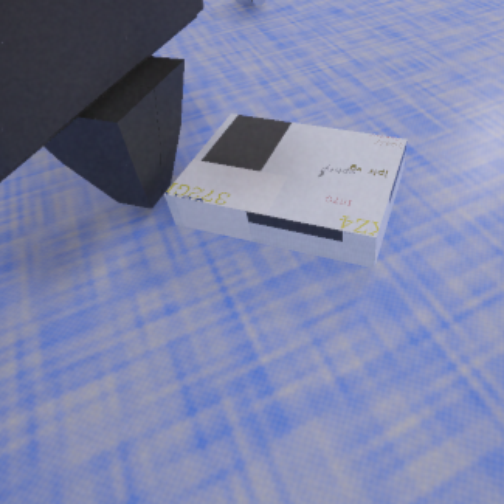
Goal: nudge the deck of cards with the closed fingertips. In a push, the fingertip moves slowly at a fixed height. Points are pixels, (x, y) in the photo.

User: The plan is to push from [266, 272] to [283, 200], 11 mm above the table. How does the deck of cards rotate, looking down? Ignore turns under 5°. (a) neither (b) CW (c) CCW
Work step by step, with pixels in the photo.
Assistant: In the photo, it goes mostly up.
The center of mass is at [293, 181]. Projected to the push's height, it's at [293, 176].
The push's line passes through the center of mass.
Pushing up, through the center of mass, slides it with almost no turn.
Answer: a
